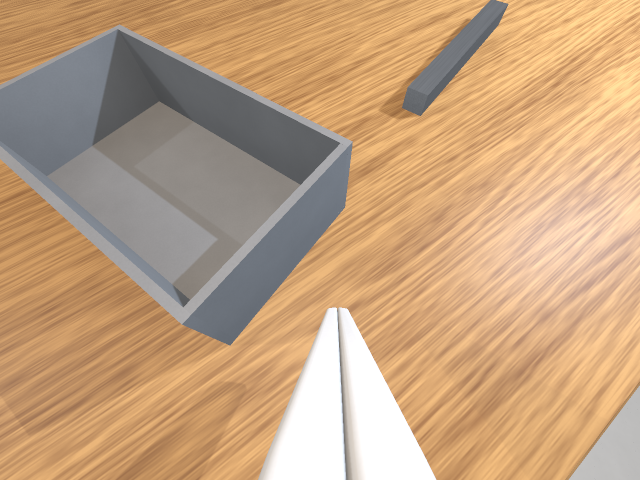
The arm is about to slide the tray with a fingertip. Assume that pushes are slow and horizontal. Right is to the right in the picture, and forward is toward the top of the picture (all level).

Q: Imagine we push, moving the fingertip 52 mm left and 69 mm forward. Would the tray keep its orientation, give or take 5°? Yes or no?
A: No
